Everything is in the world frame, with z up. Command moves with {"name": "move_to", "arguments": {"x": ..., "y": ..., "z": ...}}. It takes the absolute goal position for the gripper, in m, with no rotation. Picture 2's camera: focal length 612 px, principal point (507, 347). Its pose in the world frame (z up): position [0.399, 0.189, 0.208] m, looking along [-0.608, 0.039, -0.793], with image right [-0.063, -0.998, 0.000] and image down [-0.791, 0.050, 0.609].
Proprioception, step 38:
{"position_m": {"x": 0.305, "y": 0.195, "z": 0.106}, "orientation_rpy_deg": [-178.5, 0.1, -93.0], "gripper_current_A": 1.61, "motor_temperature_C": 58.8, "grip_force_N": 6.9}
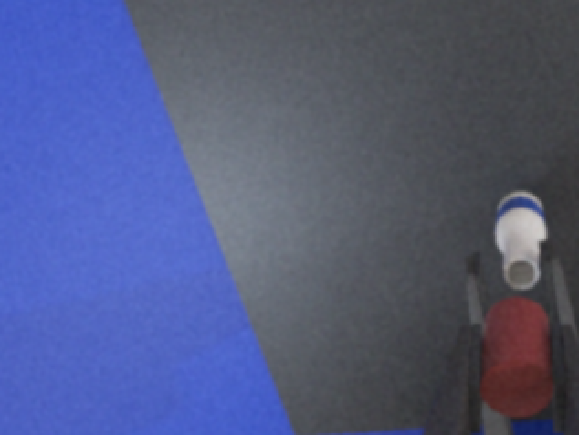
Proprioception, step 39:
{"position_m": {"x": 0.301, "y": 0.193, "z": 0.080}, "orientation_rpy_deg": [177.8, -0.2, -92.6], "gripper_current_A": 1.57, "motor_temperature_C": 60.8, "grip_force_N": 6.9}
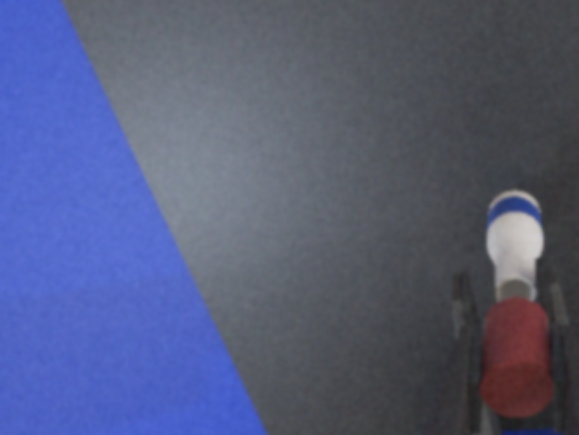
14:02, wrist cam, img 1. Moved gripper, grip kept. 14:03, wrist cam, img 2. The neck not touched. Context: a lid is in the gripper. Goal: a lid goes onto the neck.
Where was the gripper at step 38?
{"x": 0.305, "y": 0.195, "z": 0.106}
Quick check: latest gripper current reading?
1.57 A
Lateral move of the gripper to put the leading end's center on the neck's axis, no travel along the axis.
{"name": "move_to", "arguments": {"x": 0.300, "y": 0.193, "z": 0.080}}
